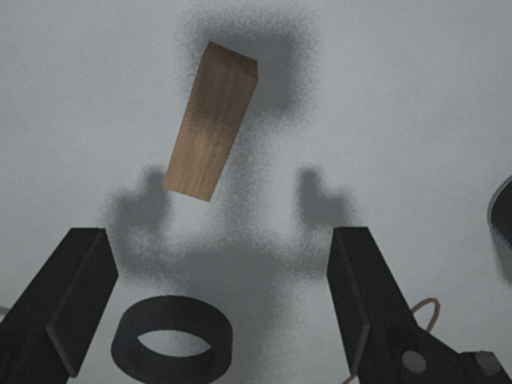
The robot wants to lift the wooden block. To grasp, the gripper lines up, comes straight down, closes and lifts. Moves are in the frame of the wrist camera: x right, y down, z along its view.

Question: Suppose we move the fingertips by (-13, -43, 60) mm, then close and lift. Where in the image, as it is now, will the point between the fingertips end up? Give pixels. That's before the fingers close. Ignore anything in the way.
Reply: (208, 145)

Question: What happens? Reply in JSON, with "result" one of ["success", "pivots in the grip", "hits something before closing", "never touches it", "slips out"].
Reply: {"result": "never touches it"}
